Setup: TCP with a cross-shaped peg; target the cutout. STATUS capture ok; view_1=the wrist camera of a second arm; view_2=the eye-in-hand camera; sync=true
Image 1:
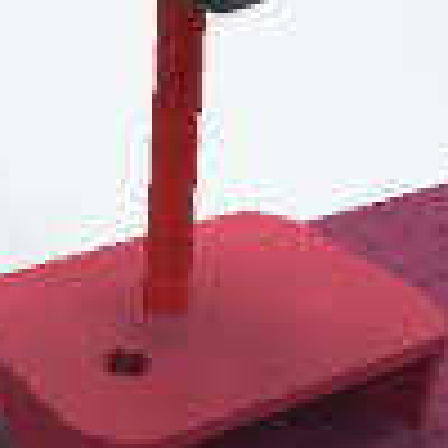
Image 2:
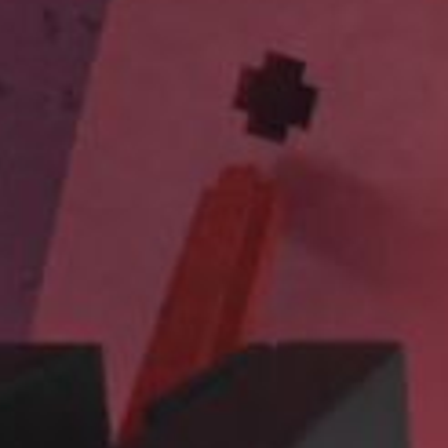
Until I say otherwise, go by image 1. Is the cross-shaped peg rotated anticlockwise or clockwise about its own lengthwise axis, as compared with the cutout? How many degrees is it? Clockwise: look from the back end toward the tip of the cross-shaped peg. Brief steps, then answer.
Across its tip, its midline runs from (148, 308) to (183, 314)
Matched to the cutout, that would run from (152, 307) to (179, 315)
So it's rolled about 18° anticlockwise
Answer: 18° anticlockwise
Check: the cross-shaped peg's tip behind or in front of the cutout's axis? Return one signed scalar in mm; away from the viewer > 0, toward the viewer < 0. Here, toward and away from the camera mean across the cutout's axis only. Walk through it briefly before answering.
Image 1: tip at (165, 311), cutout at (126, 362)
Image 2: tip at (243, 201), cutout at (275, 97)
Let g be the gap along the axis, d the offset away from image 1's camera, and s the offset to the right in image 1
s ≈ 6.2 mm
In image 1 it looks 10.3 mm out along the axis: 0.84 g + 0.55 d - 0.01 s = 10.3
In image 2 it looks 9.7 mm across the axis (down is positive): 0.9 d + 0.43 s = 9.7
Solving: g = 7.2 mm, d = 7.8 mm
Answer: +7.8
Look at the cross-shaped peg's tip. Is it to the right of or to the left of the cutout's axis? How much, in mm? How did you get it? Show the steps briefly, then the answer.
Tip at (165, 311), cutout at (126, 362)
Gap along the axis ≈ 7.2 mm
Pushed straight in, it lands at (162, 343)
Its miss has a component of 33.3 px to the right
Scale that way ≈ 5.37 px/mm
Offset = 33.3 / 5.37 = 6.2 mm
Answer: 6.2 mm right
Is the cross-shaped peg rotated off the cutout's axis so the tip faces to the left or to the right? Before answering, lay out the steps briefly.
Tip at (165, 311)
50 mm back along its center line: (180, 32)
If it were straight, that would be at (195, 48)
The difference has a component of 16.1 px to the left
At about 5.95 px/mm, that's 16.1 / 5.95 = 2.7 mm
Its back end leans asin(2.7 / 50) = 3° that way, so its tip points to the right
Answer: right
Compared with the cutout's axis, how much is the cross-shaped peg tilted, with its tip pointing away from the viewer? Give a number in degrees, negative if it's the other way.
-20
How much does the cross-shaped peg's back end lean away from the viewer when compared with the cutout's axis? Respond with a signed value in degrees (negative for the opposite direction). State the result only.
+20
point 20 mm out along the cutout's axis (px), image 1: (135, 268)
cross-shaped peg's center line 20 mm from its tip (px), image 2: (219, 281)
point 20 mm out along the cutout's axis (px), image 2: (201, 110)
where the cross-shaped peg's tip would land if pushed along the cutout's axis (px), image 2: (268, 194)
